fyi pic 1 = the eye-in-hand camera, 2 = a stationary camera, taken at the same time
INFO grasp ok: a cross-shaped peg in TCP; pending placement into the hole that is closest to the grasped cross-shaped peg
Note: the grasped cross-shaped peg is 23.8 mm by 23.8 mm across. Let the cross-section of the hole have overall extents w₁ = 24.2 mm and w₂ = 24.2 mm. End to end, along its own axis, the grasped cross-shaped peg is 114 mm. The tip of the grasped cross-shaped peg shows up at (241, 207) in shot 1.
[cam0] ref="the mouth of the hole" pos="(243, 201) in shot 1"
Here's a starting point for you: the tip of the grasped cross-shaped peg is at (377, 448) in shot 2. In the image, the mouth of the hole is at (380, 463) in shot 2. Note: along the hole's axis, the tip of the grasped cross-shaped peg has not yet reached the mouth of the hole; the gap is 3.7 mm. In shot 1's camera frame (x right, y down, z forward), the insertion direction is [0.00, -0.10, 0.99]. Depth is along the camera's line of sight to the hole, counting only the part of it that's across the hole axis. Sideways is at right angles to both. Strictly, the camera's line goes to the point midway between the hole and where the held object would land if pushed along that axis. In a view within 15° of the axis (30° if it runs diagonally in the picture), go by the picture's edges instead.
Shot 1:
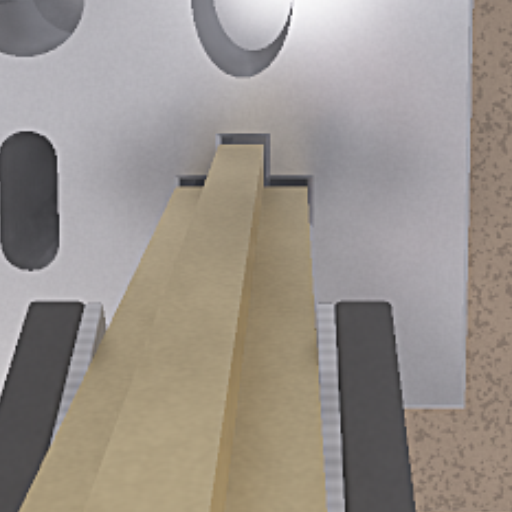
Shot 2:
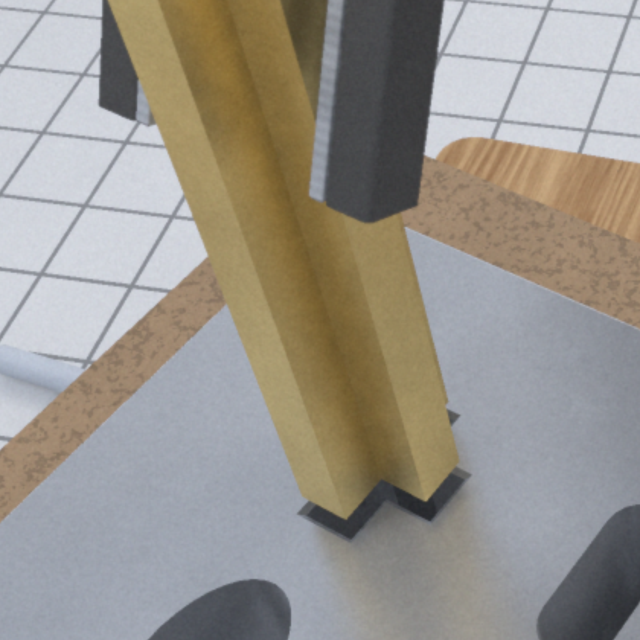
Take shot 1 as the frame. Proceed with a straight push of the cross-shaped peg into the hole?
Yes. It's lined up and straight, so slide it straight in.
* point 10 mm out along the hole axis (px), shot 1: (240, 217)
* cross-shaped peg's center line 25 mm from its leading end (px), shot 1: (232, 254)
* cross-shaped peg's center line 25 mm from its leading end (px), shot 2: (341, 335)
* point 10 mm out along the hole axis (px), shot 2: (367, 421)
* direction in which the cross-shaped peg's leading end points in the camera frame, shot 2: [0.03, 0.67, 0.74]
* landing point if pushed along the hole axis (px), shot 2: (381, 463)
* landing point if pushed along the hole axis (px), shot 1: (242, 202)
